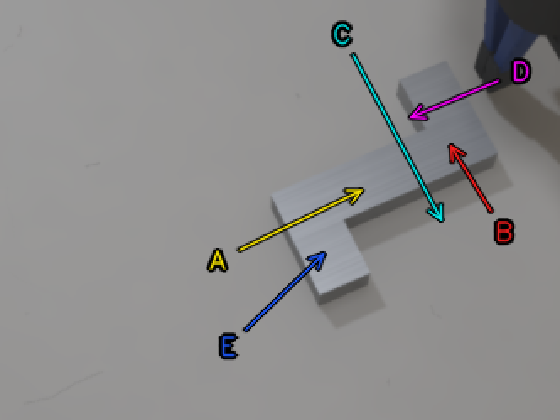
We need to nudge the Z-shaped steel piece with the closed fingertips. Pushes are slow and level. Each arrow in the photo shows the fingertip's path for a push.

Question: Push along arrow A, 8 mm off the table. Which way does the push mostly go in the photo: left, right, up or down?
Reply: right

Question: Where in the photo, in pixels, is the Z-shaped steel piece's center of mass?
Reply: (383, 180)

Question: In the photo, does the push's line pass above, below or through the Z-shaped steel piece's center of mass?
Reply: Through it

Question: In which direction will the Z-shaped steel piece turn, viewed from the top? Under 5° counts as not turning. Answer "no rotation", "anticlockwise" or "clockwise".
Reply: no rotation
